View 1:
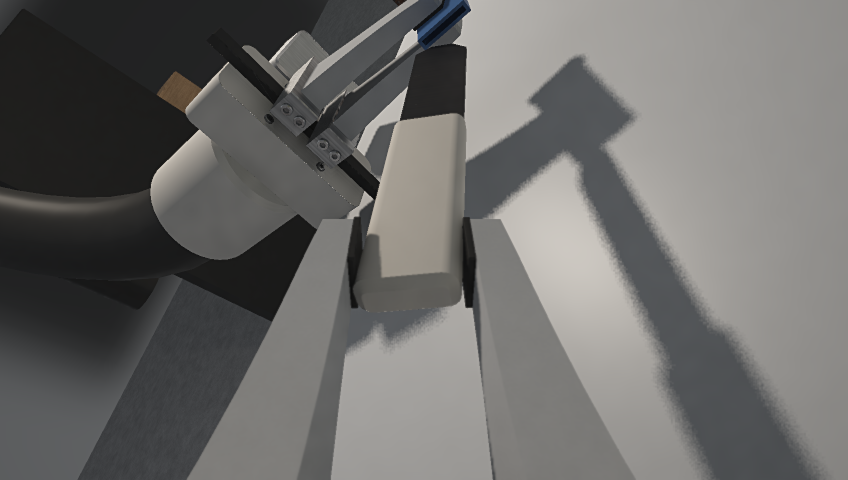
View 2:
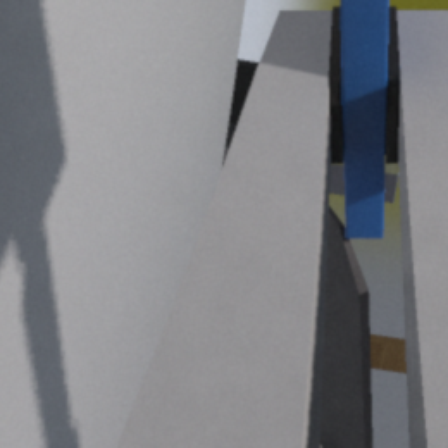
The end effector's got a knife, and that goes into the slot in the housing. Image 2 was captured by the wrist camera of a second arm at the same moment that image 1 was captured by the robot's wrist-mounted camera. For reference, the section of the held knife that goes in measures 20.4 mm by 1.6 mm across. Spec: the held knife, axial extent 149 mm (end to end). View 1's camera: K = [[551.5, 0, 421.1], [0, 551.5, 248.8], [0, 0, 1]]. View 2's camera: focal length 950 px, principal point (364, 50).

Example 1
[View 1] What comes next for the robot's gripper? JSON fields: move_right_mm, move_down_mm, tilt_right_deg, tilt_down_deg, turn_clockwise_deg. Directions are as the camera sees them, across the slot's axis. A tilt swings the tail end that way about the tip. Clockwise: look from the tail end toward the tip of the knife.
{"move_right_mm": 0.6, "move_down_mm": -7.4, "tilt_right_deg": 5, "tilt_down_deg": -3, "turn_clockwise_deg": -30}

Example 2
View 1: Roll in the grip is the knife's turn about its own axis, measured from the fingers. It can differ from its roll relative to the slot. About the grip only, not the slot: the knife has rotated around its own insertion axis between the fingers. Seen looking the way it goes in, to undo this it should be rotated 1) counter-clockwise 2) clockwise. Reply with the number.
2
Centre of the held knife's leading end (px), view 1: (442, 46)
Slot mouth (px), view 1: (443, 25)
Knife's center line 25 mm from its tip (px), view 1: (438, 68)
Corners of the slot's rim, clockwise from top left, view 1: (421, 41), (462, 5), (466, 9), (425, 45)
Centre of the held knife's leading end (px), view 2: (327, 206)
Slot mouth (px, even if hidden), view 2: (364, 169)
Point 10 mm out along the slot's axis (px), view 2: (364, 212)
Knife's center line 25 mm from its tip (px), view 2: (334, 316)
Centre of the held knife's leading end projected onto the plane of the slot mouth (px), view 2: (326, 199)
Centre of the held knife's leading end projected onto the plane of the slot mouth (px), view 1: (441, 44)
